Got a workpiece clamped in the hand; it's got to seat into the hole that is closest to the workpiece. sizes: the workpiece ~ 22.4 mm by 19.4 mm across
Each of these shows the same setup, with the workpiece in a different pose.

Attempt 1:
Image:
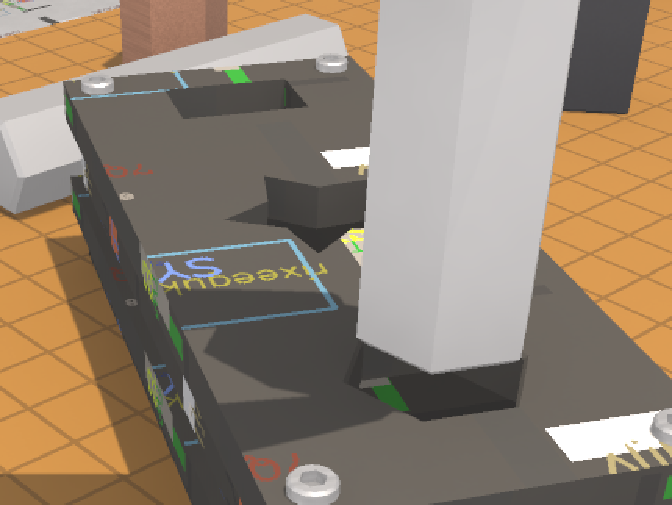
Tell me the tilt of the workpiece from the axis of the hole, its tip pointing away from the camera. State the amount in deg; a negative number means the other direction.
0
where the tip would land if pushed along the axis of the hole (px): (438, 369)

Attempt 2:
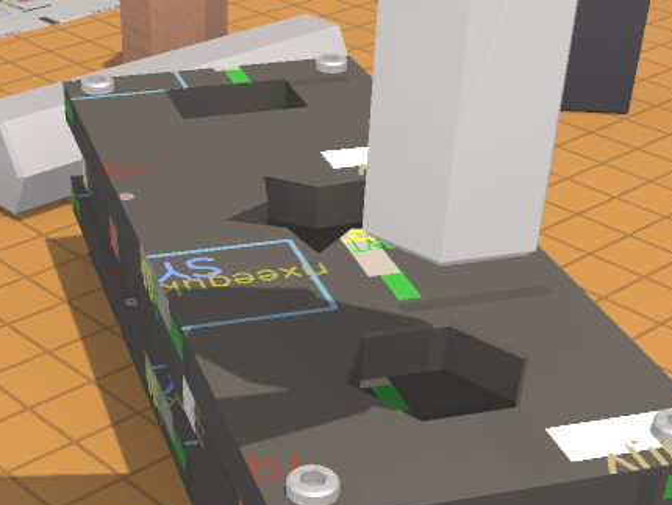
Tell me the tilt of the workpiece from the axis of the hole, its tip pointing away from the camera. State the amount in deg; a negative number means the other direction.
0
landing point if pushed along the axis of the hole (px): (437, 368)

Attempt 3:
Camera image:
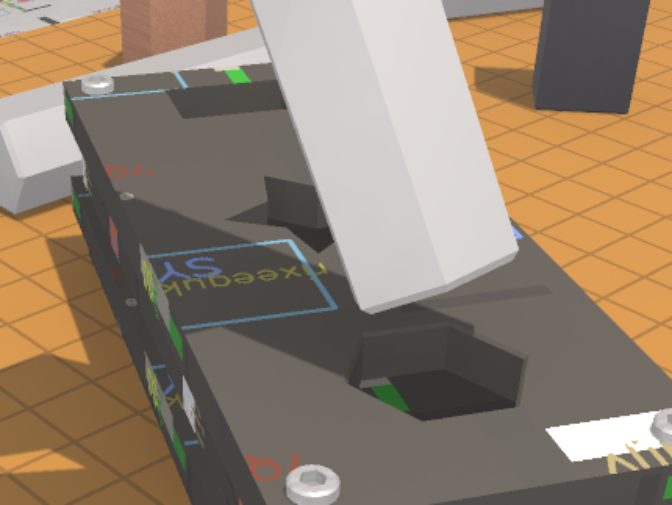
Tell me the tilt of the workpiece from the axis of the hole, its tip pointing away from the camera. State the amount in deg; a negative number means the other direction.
-19
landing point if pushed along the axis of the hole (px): (428, 354)

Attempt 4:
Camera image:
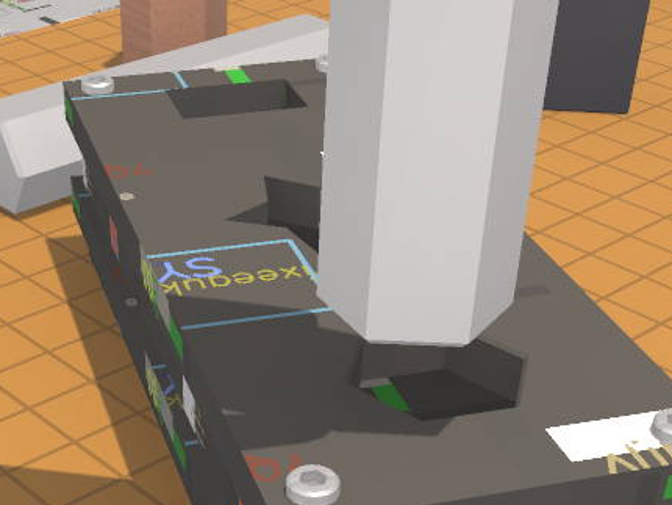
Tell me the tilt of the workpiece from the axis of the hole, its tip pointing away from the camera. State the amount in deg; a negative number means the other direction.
0
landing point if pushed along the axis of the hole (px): (404, 392)

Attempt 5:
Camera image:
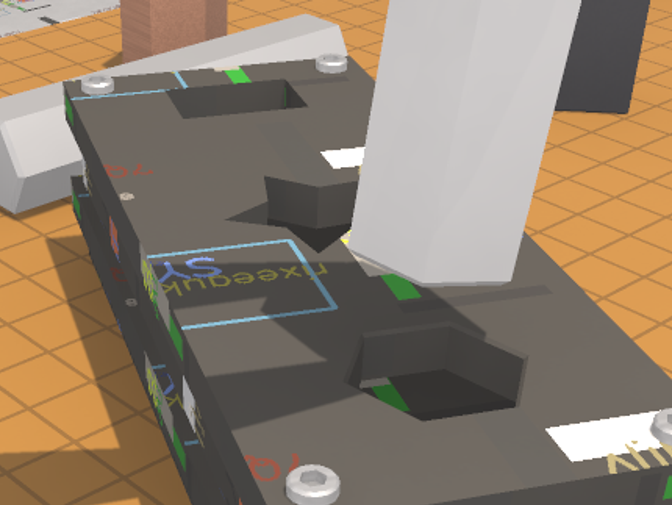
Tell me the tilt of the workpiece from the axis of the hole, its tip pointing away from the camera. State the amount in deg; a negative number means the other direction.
-4
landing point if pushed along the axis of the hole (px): (422, 348)

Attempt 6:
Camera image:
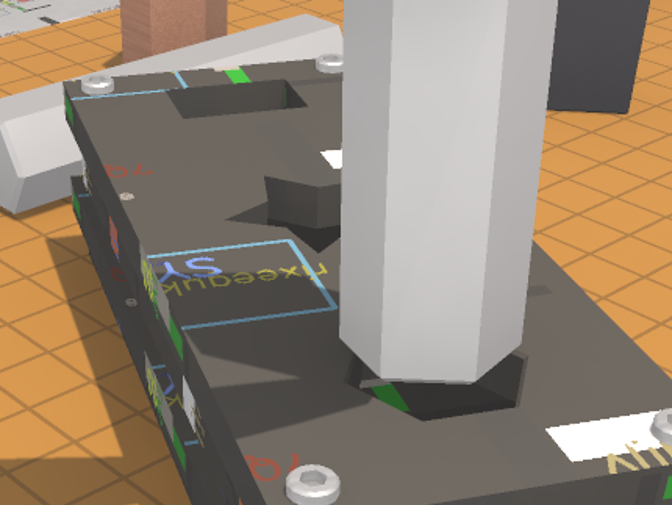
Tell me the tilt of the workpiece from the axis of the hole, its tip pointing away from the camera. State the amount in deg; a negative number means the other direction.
-1
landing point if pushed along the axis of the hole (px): (427, 358)

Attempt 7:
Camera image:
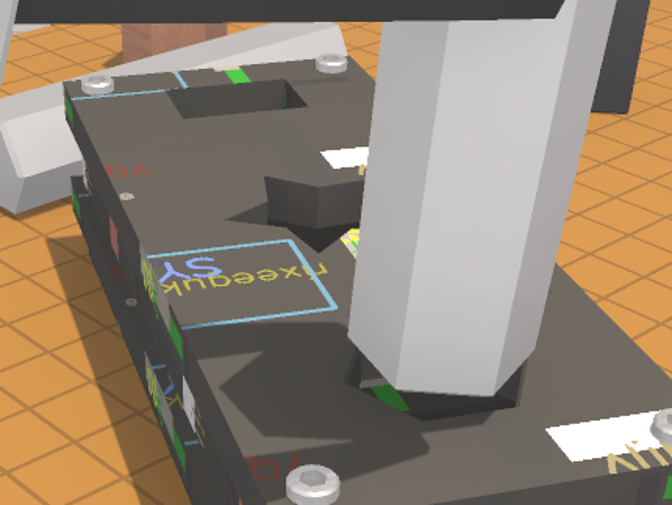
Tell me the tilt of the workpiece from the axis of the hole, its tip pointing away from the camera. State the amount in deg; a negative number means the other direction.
5
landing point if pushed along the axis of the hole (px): (436, 380)

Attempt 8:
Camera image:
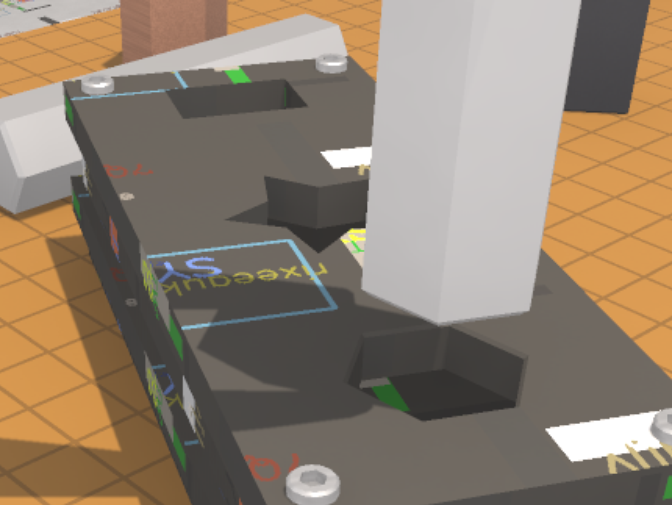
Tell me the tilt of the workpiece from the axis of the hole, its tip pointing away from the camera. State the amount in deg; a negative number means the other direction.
0
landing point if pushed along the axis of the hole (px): (440, 367)
